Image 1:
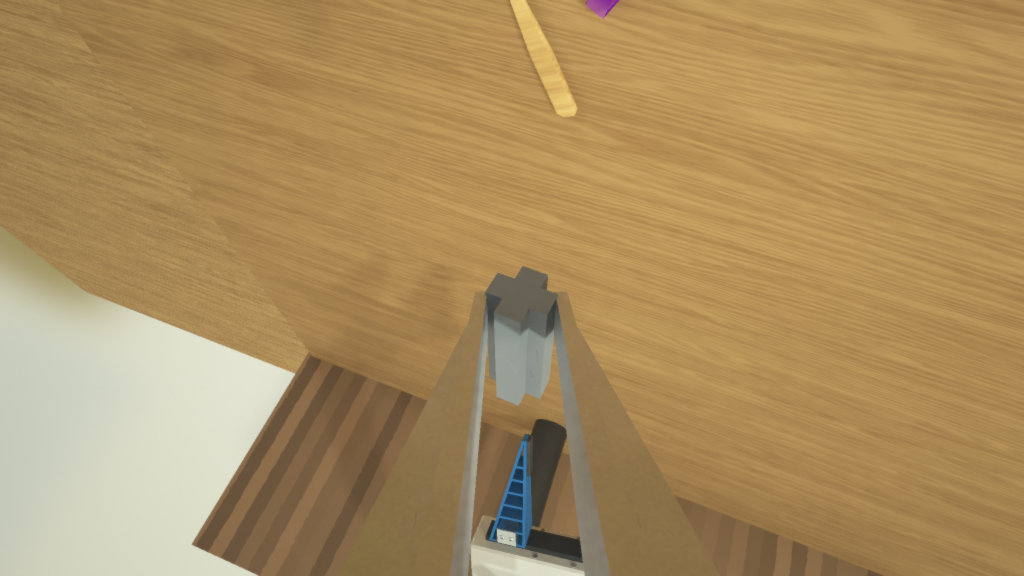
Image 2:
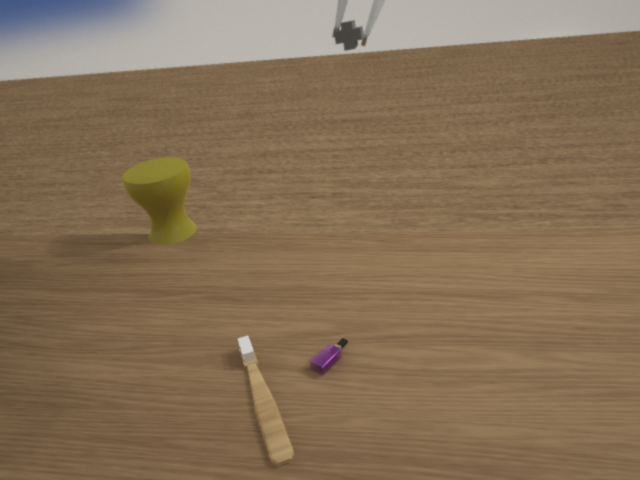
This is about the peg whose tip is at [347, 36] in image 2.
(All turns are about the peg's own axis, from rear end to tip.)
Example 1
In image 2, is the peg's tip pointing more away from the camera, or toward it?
Toward
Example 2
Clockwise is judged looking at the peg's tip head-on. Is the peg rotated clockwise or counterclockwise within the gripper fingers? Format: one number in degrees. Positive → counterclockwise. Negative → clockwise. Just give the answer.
25
